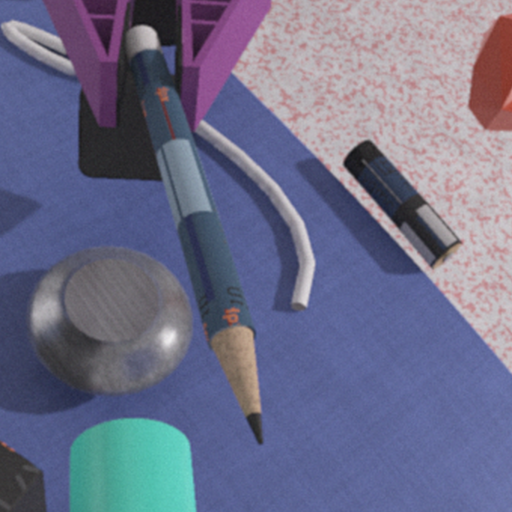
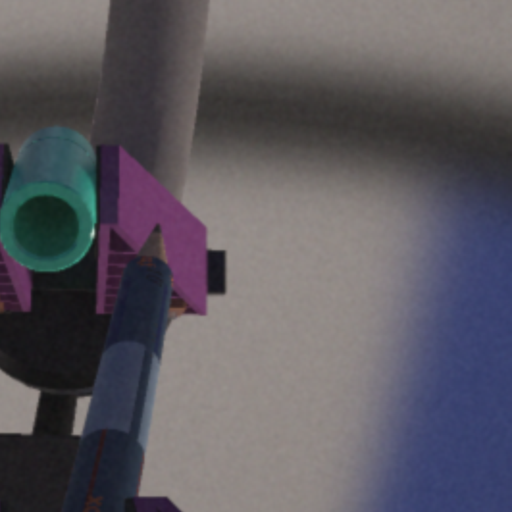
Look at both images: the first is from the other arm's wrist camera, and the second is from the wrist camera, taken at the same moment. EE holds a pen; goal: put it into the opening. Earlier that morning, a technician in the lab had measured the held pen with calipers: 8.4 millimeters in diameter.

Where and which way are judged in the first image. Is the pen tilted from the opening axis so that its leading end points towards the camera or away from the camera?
Away
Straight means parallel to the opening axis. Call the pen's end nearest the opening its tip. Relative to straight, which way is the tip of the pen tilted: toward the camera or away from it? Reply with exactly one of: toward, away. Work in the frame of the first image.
away
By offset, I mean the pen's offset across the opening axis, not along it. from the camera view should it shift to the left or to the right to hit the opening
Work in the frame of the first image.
to the left
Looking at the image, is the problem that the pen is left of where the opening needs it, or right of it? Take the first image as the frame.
It's right of it.
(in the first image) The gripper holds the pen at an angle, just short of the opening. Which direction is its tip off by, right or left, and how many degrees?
Right, 6 degrees
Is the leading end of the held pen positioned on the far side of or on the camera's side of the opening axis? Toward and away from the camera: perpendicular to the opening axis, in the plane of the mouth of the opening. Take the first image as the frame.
Far side
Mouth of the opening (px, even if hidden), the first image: [130, 450]
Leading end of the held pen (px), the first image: [260, 443]
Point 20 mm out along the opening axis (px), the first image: [125, 347]
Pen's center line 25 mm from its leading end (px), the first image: [224, 314]
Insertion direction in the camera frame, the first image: [0.00, 0.69, -0.72]
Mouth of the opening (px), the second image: [45, 227]
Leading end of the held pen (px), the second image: [158, 225]
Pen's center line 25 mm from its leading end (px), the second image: [144, 294]
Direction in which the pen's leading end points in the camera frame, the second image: [0.20, -0.39, 0.90]
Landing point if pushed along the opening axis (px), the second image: [157, 222]
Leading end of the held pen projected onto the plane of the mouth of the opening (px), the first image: [262, 451]
